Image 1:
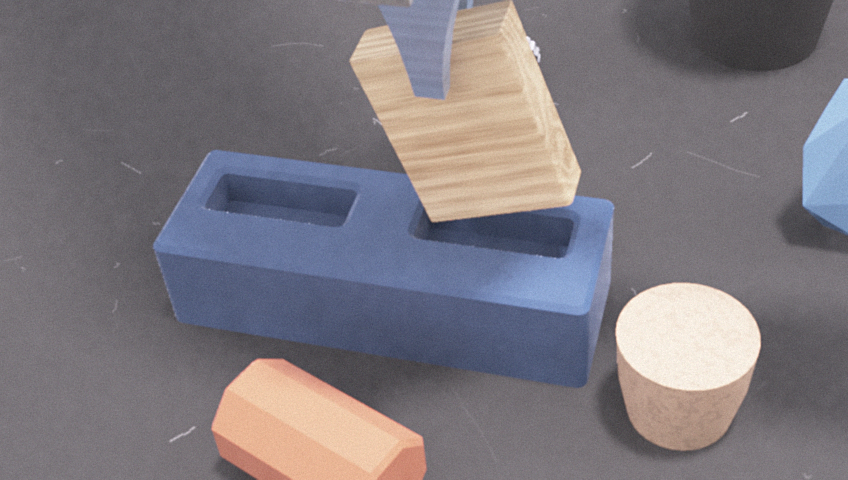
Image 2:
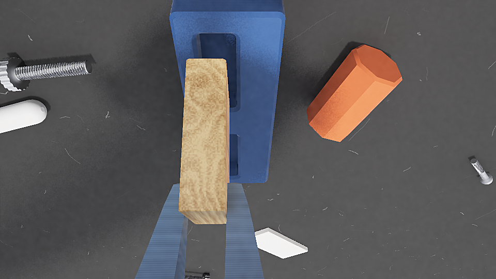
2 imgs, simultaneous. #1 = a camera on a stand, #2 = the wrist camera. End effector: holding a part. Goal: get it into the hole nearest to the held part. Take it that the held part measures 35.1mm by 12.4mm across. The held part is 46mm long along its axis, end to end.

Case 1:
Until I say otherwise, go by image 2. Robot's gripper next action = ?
Swing the part's back end 19° towards the camera, pivoting on its leading end. Move the part 3 mm right and 2 mm away from the camera. Then guide it straight in.
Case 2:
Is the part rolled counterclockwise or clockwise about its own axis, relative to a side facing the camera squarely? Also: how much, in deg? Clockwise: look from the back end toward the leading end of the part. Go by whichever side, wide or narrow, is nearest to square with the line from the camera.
5° counterclockwise
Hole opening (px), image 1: (493,224)
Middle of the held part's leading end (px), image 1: (505,196)
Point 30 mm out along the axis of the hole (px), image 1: (488,124)
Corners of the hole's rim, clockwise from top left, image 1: (426,195), (575,214), (565,255), (411,233)
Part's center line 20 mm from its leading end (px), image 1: (474,129)
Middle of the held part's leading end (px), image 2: (210,85)
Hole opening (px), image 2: (218,77)
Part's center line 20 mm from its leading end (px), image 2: (209,138)
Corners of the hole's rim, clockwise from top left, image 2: (195,35), (235,35), (237,110), (204,110)
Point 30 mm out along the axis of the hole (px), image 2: (215,140)
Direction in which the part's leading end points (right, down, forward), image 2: [-0.01, -0.94, 0.33]
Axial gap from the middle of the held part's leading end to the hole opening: 7 mm
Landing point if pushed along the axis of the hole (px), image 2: (211,72)
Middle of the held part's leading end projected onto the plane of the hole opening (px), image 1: (505,218)
